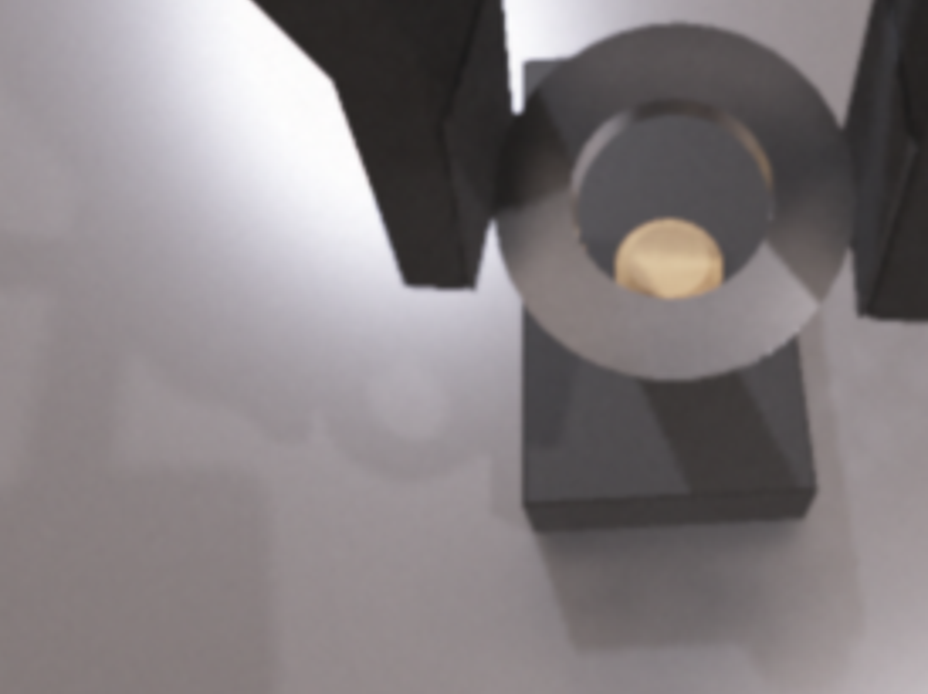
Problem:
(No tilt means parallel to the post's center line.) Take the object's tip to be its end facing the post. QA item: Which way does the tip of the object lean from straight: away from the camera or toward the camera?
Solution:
The tip leans 19° away from the camera.

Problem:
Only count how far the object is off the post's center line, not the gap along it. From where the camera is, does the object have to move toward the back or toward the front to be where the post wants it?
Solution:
back
